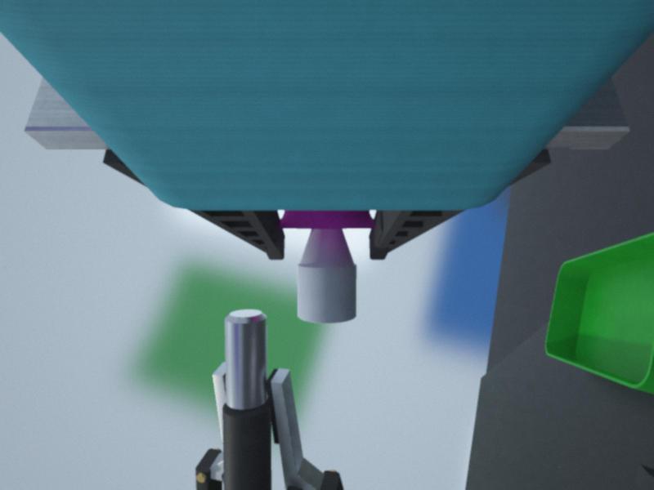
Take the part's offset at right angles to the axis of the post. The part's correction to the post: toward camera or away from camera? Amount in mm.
Away from camera, 11.7 mm.
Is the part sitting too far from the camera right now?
No
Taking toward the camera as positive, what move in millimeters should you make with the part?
-11.7 mm
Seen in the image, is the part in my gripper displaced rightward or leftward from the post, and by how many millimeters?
Rightward, 32.7 mm
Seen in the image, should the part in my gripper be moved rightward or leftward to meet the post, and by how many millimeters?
Leftward, 32.7 mm
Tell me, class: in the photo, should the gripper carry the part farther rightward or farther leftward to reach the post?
It should carry it farther leftward.
